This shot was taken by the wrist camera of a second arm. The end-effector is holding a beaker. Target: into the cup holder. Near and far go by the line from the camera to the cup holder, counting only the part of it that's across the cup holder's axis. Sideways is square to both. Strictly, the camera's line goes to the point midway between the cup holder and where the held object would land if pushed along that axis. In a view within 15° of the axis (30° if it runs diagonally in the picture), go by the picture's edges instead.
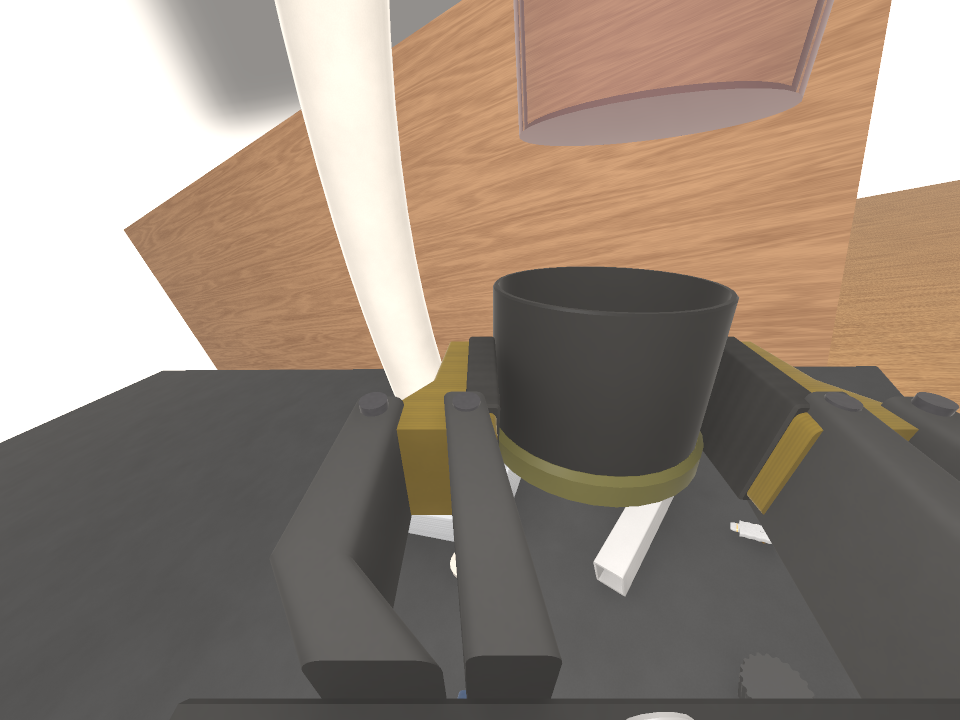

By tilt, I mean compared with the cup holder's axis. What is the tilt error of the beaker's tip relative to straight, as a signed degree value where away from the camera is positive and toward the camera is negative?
+2°
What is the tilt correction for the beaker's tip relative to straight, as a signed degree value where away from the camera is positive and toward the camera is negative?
-2°
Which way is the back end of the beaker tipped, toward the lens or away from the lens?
Toward the lens
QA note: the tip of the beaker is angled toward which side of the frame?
Right
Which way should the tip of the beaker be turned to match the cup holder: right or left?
Left
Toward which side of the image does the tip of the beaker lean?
Right
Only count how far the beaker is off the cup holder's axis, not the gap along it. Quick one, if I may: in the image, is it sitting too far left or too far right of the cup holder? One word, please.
right
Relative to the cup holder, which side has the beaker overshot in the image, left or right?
Right
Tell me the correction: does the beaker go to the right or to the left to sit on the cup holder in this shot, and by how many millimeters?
To the left, 3 millimeters
